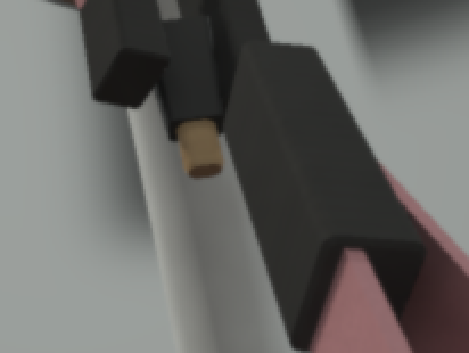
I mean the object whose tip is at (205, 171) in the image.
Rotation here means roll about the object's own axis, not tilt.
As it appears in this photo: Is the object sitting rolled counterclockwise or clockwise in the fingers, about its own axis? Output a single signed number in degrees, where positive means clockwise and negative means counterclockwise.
-27
